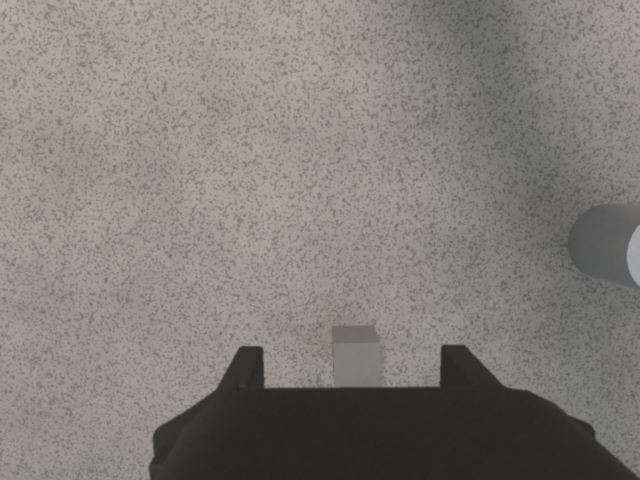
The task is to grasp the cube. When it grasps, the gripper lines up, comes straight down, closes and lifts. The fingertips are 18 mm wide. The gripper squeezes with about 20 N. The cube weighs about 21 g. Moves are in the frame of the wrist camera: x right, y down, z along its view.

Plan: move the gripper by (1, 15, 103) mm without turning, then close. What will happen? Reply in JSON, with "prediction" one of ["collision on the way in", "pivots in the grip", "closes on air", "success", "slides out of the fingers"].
{"prediction": "success"}

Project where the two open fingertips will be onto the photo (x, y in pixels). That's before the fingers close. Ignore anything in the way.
(290, 335) and (386, 334)

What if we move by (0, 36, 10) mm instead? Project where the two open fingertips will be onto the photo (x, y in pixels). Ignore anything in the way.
(268, 455) and (430, 454)

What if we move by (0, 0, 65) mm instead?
(283, 327) and (398, 326)
